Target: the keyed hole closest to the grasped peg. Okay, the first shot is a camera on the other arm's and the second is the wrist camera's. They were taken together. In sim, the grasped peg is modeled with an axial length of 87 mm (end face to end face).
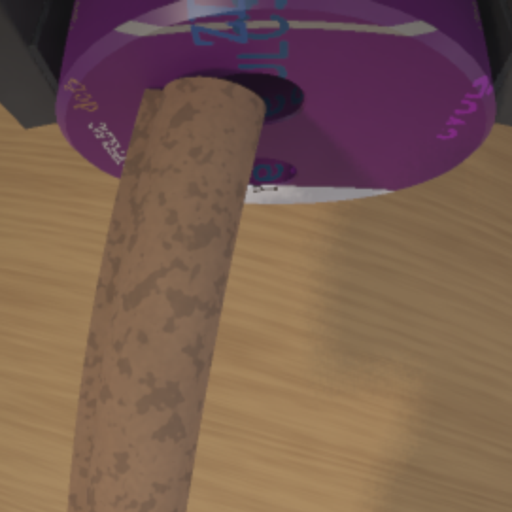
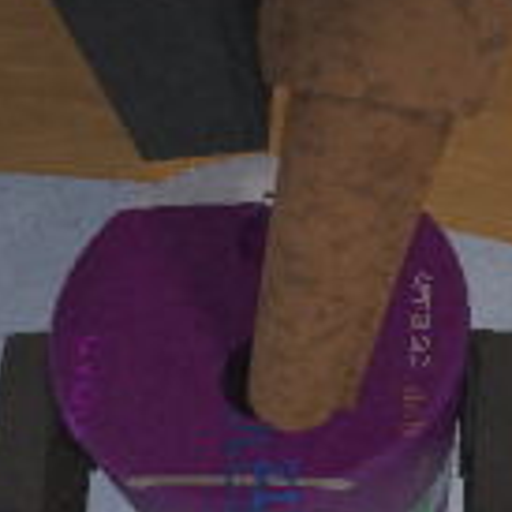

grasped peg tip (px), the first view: [214, 101]
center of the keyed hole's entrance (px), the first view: [251, 101]
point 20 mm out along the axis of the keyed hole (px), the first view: [250, 261]
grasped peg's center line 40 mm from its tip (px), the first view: [142, 455]
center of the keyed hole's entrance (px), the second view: [266, 376]
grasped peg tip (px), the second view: [293, 391]
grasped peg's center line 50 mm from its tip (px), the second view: [353, 125]
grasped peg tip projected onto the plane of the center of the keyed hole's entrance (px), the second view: [294, 397]
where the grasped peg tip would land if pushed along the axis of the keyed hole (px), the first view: [214, 89]
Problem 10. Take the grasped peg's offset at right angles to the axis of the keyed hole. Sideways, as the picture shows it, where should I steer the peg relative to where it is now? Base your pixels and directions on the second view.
Further left
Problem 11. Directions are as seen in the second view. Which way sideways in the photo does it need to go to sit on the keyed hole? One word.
left
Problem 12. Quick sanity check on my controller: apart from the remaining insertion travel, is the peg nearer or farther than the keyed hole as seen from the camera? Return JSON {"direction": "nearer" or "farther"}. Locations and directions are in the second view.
{"direction": "nearer"}
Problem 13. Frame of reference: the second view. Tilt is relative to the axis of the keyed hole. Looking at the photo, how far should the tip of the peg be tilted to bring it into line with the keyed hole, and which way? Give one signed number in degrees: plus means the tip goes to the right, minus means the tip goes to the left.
12°
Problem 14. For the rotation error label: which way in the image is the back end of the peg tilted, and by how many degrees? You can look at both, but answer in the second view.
Right, 12°
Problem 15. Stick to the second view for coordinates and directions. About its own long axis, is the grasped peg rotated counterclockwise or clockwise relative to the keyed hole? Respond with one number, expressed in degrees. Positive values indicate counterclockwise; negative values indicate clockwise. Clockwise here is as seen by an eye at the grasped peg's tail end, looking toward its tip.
-3
